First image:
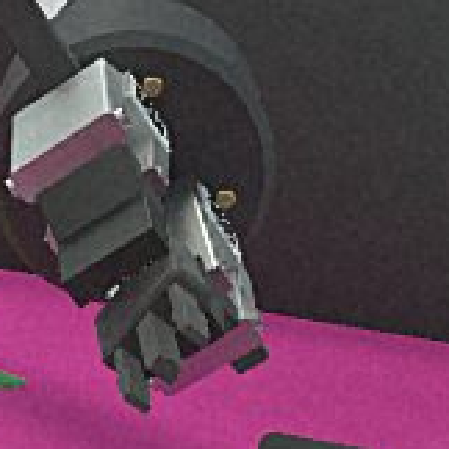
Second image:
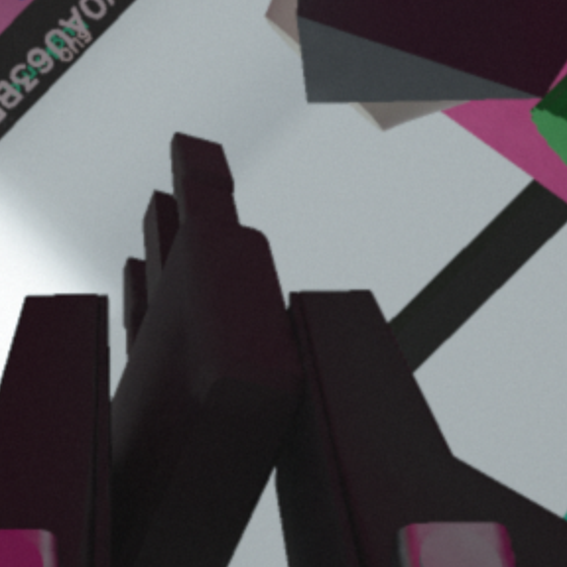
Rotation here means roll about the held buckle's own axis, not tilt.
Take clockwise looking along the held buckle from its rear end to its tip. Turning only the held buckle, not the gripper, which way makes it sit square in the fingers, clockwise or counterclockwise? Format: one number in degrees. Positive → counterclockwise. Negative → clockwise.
18

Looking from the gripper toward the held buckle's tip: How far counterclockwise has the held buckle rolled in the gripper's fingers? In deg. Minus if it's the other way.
-18

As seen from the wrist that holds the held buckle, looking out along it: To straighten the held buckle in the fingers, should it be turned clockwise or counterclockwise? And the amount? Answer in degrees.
Counterclockwise, 18°

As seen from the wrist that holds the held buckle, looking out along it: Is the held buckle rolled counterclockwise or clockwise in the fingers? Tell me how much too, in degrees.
Clockwise, 18°
